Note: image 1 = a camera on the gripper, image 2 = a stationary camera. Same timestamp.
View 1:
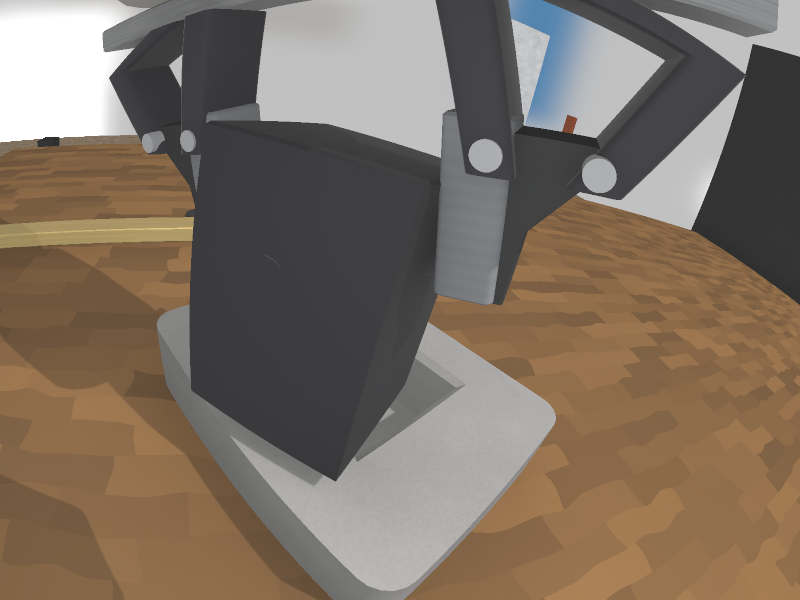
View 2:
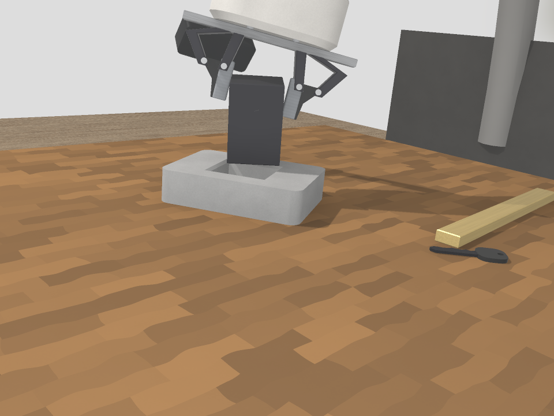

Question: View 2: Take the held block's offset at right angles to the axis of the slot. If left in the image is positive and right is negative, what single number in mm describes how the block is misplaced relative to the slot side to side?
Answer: -5.7 mm
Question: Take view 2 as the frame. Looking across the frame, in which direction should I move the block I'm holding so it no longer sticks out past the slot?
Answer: To the left.
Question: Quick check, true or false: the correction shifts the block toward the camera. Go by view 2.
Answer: True
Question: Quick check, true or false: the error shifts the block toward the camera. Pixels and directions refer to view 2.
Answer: False
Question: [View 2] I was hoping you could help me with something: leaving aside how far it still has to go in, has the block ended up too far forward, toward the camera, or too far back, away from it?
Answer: back
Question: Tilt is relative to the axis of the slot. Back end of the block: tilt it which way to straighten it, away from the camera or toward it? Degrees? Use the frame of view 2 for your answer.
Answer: Away from the camera, 4.2°
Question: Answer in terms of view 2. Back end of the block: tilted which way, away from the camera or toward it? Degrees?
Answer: Toward the camera, 4.2°
